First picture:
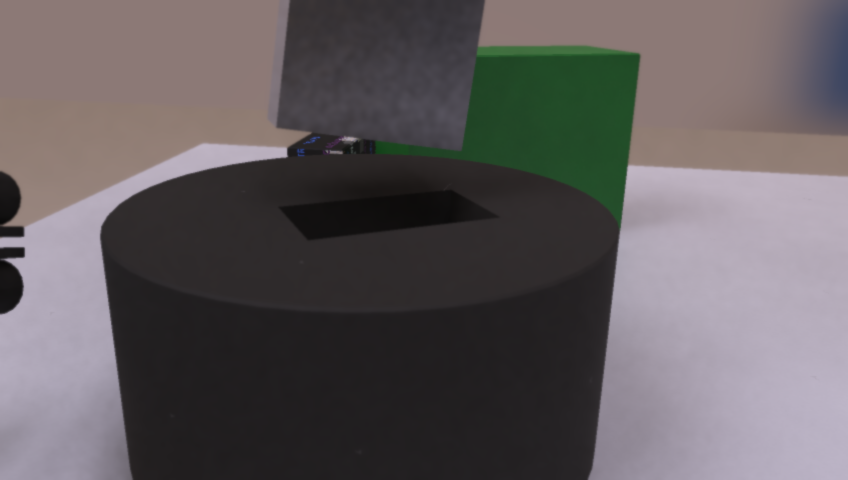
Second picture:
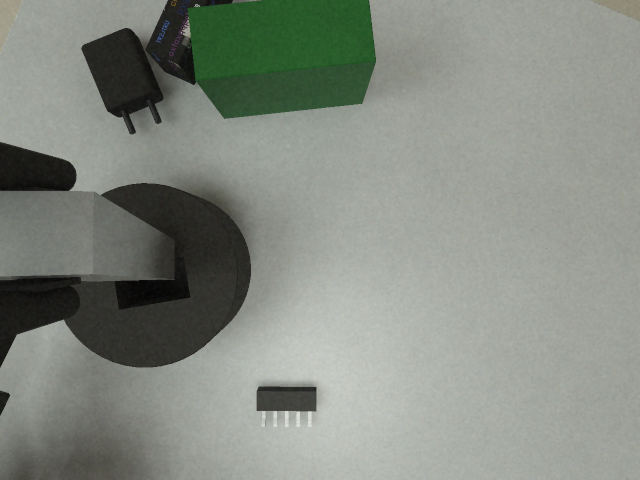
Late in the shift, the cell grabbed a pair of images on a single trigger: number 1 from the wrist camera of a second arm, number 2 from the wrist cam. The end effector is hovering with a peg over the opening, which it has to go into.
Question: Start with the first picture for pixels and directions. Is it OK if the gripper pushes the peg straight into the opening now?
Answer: No. Tilt the peg's tail end 7.6° left and 6.9° towards the camera, pivoting on its tip. Roll it 8.4° counterclockwise, as seen from its tail end. Shift the peg 5.7 mm right and 13.3 mm towards the camera. Then slide it straight in.
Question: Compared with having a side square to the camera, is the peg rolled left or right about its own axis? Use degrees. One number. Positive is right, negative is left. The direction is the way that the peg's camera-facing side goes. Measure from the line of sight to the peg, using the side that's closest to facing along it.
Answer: 12.3
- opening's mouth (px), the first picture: (388,212)
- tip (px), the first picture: (361,134)
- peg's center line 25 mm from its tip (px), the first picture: (376,20)
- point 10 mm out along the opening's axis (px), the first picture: (388,166)
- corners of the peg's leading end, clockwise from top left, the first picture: (267,119), (432,140), (461,151), (276,128)
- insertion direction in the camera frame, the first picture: [-0.02, 0.94, 0.33]
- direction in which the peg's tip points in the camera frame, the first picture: [-0.15, 0.97, 0.20]
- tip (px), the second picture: (136,260)
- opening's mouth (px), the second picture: (151,283)
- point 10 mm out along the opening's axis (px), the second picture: (144,285)
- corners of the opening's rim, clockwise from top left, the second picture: (112,269), (183,257), (190,297), (119,309)
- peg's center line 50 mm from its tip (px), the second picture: (109,254)
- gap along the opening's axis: 14.1 mm
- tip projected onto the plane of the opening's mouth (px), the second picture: (146,259)
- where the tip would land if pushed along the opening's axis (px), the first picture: (362,195)
